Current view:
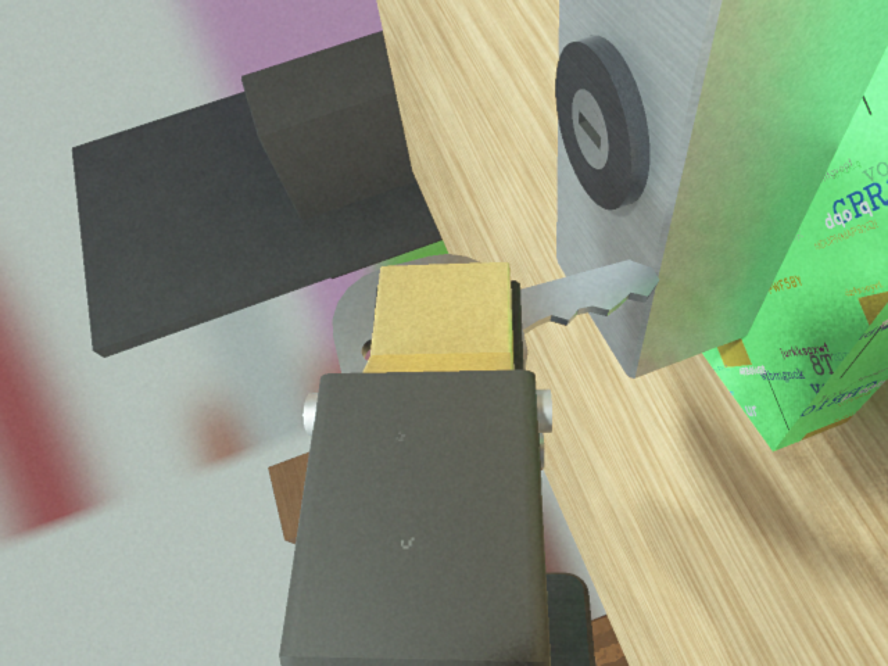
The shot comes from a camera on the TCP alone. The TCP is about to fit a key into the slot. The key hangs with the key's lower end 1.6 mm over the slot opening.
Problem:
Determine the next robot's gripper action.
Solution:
Swing the key's tail end 4.9° toward the bottom of the picture, pivoting on its tip. Twist it 8.3° anticlockwise, as seen from its tail end. Shift the key 26.5 mm toward the top of the picture and 11.0 mm further from the camera. Then push it straight in.
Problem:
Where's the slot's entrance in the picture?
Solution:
(589, 130)
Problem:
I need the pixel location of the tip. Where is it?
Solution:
(654, 277)
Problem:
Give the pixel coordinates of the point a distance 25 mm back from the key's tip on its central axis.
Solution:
(506, 318)
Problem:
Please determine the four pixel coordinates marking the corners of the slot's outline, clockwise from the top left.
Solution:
(579, 109), (601, 137), (600, 150), (578, 123)
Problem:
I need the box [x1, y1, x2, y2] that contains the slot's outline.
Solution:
[578, 109, 601, 150]
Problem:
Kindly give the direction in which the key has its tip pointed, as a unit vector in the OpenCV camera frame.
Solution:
[0.96, -0.27, 0.11]
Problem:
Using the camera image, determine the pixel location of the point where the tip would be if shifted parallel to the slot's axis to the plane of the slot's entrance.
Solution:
(663, 274)
